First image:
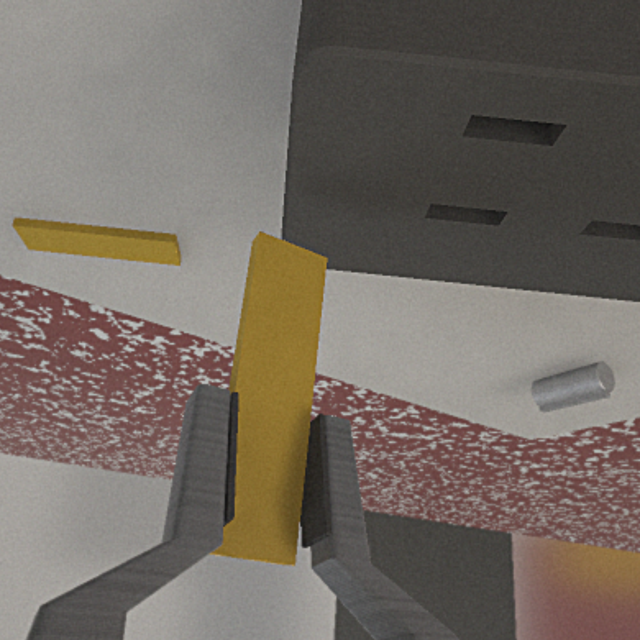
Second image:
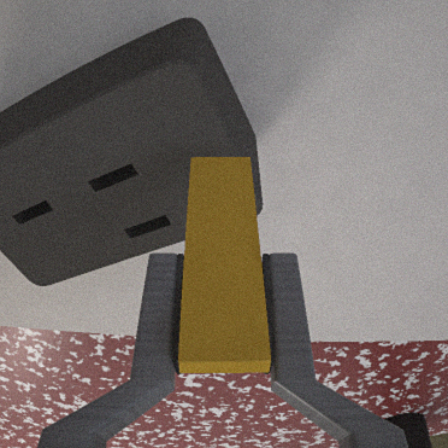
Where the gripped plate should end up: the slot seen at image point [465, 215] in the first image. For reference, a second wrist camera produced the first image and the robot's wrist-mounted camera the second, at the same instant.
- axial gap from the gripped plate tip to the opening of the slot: 15.3 mm
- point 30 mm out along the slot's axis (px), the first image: (467, 323)
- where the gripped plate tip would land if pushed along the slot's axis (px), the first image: (296, 196)
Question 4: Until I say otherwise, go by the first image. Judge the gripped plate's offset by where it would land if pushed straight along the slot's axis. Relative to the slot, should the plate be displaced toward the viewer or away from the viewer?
Away from the viewer
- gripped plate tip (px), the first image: (290, 248)
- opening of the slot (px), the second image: (112, 178)
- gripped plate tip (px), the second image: (220, 162)
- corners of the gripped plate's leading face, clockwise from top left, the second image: (191, 156), (250, 156), (249, 168), (191, 169)
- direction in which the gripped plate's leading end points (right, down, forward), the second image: [-0.02, -0.70, 0.71]
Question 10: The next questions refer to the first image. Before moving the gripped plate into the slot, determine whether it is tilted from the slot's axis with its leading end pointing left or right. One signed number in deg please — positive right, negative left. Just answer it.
+1
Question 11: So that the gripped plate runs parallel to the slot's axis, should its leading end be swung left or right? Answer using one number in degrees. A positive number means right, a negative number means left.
-1
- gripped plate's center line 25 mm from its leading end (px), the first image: (277, 344)
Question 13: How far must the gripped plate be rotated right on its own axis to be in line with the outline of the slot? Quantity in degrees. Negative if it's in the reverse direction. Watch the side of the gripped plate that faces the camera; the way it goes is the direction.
-23
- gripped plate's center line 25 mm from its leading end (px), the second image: (221, 215)
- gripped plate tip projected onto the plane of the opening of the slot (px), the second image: (220, 137)
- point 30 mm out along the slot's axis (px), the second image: (95, 235)
